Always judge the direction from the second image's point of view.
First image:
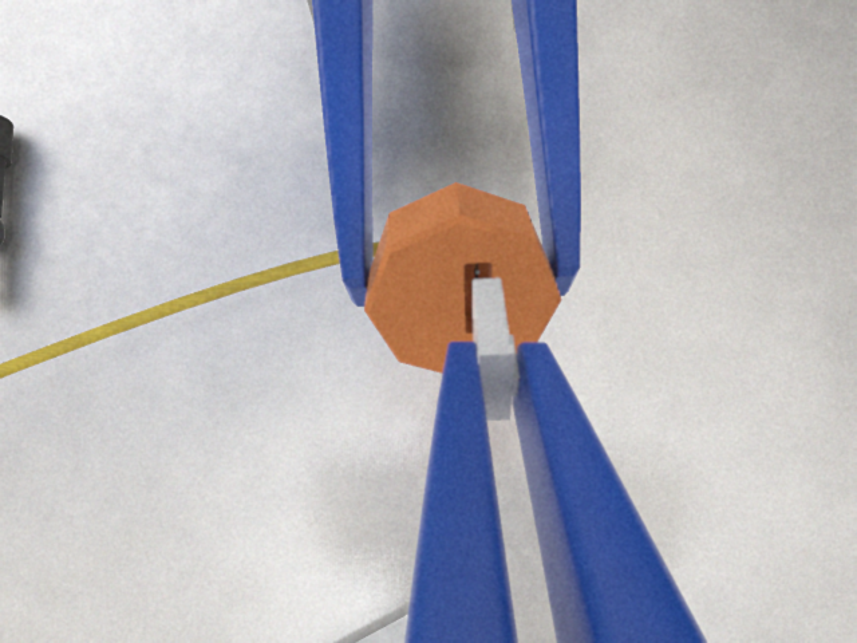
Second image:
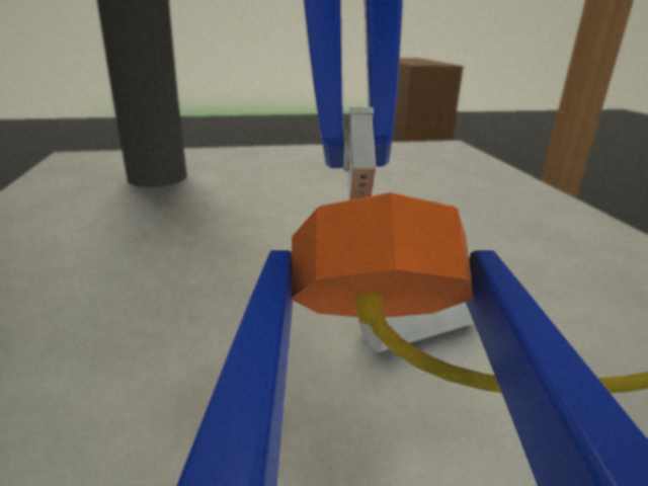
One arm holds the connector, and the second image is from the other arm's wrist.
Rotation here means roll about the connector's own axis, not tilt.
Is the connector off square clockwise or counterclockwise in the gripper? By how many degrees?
5° clockwise
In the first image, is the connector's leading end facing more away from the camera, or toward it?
Away
